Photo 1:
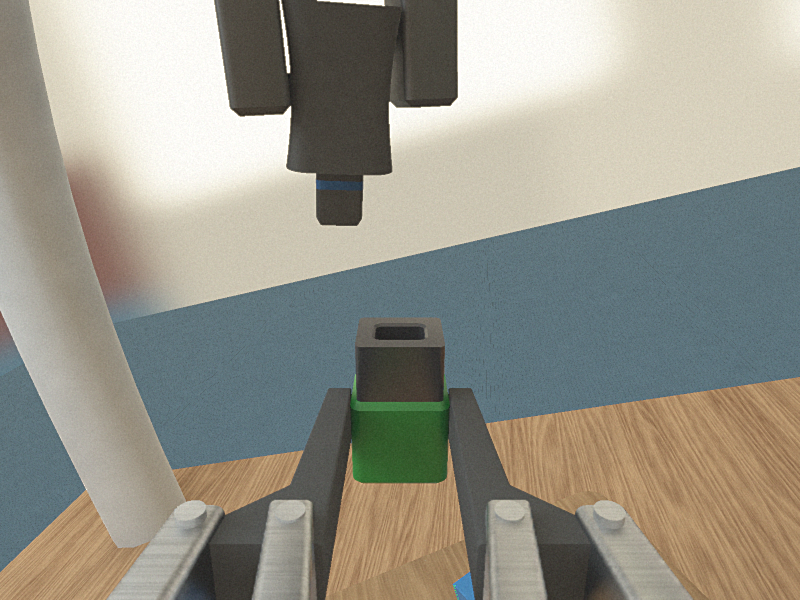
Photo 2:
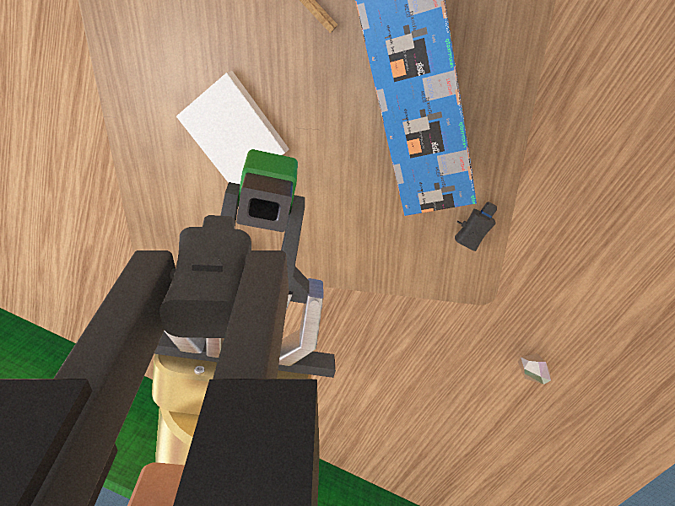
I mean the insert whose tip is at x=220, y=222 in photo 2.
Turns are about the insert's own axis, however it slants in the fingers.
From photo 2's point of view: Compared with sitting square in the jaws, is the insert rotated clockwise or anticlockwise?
Clockwise
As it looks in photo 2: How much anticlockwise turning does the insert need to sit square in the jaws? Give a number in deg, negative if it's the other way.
7
